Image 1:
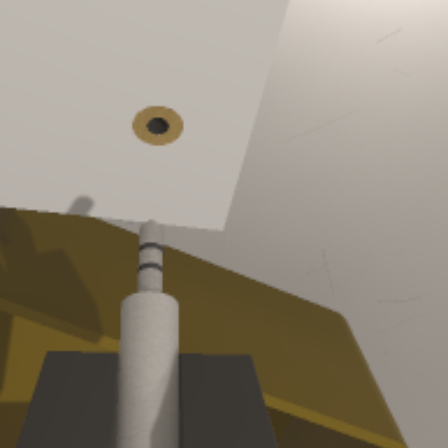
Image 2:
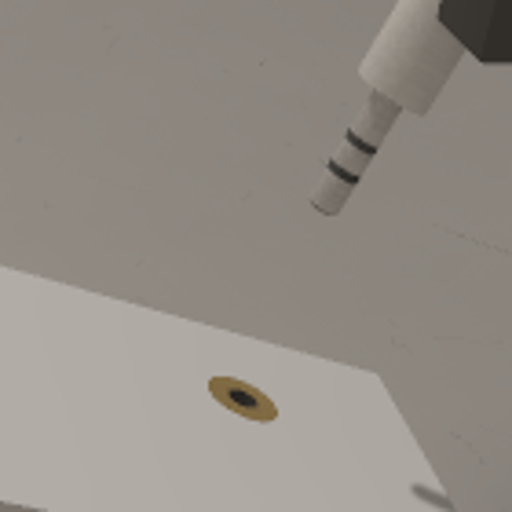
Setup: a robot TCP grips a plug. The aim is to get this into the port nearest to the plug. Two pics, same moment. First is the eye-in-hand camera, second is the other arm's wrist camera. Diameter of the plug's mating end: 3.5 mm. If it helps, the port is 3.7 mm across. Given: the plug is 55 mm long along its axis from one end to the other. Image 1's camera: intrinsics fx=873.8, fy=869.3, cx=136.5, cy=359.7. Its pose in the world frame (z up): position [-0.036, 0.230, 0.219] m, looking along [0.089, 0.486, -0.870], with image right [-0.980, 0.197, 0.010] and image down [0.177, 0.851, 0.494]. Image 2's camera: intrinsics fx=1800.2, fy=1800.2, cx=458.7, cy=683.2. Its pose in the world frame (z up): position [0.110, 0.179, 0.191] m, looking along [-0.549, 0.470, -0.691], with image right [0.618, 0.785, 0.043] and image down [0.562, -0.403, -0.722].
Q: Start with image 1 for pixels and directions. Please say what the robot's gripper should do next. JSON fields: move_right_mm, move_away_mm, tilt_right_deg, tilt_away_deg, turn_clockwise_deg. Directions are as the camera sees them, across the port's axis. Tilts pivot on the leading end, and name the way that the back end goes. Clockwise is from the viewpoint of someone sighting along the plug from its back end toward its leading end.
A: {"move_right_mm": 0.3, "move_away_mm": 2.0, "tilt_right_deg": -1, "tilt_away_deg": -6, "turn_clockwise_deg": 0}
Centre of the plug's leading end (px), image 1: (151, 225)
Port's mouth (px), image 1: (157, 126)
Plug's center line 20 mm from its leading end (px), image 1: (149, 343)
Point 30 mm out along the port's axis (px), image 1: (151, 265)
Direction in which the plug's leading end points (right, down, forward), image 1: [0.02, -0.89, 0.45]
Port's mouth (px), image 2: (242, 398)
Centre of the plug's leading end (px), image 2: (321, 209)
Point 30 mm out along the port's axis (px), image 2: (361, 162)
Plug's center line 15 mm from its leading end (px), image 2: (397, 83)
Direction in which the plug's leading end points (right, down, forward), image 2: [-0.54, 0.74, 0.40]
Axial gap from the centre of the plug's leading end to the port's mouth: 24.0 mm
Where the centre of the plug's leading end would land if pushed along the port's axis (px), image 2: (228, 396)
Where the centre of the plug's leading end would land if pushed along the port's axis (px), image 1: (156, 116)
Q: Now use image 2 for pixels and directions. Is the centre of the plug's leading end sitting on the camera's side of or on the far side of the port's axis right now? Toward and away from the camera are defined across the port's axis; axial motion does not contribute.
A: Camera's side
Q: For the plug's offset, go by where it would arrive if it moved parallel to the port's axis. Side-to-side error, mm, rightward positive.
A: -1.5 mm
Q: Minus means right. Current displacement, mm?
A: 1.5 mm
